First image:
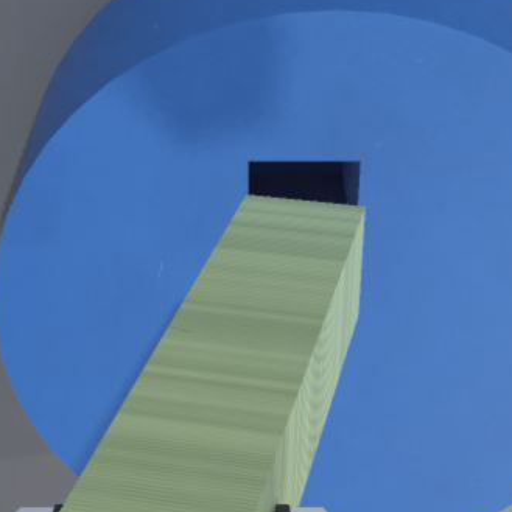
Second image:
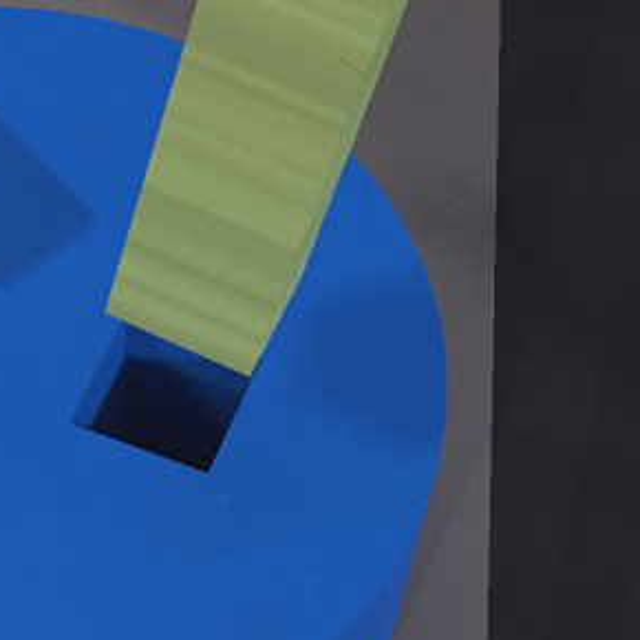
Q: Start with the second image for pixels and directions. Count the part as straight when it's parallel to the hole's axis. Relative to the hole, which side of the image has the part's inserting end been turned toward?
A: Left

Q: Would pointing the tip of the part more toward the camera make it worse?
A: Yes

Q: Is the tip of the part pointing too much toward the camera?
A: Yes

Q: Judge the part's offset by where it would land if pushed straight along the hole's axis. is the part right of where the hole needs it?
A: yes

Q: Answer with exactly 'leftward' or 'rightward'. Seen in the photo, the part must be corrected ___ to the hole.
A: leftward
